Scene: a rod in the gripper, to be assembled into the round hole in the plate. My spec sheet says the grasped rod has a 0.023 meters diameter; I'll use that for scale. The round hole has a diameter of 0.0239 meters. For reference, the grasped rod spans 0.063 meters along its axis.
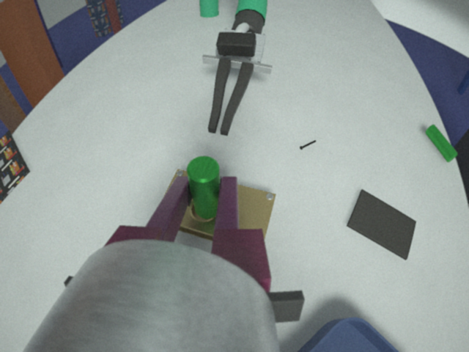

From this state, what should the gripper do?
Tilt the rod's top 2 degrees to the left, pivoting on its tip. Shift the rod 3 mm to the left and 3 mm away from the viewer. Then guide it straight in.
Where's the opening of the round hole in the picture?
(203, 208)
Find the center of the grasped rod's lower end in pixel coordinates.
(207, 208)
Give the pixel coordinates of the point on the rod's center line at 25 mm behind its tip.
(205, 194)
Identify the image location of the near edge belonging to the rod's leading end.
(209, 217)
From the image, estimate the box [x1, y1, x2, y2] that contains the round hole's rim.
[191, 196, 216, 219]
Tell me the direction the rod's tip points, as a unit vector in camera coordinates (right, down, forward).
[-0.04, 0.56, 0.83]
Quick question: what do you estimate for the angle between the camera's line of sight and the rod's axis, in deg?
27 degrees
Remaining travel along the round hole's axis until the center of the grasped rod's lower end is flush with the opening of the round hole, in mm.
4 mm
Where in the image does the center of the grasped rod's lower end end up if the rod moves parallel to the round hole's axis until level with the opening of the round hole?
(208, 210)
